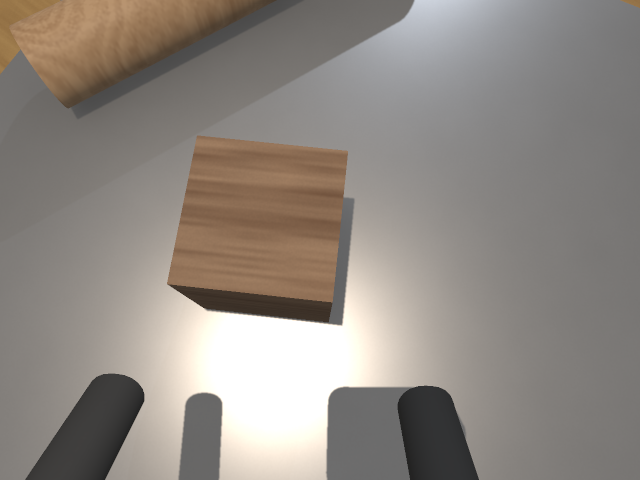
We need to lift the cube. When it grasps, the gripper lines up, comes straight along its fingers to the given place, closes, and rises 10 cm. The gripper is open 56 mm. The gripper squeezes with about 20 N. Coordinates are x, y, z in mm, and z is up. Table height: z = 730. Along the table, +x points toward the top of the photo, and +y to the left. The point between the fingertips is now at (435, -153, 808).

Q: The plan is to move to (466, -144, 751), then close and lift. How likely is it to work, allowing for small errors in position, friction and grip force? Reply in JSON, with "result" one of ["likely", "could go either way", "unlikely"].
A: {"result": "could go either way"}

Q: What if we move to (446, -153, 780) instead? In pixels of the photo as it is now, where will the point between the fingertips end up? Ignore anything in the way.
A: (281, 354)

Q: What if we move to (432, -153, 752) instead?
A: (286, 403)
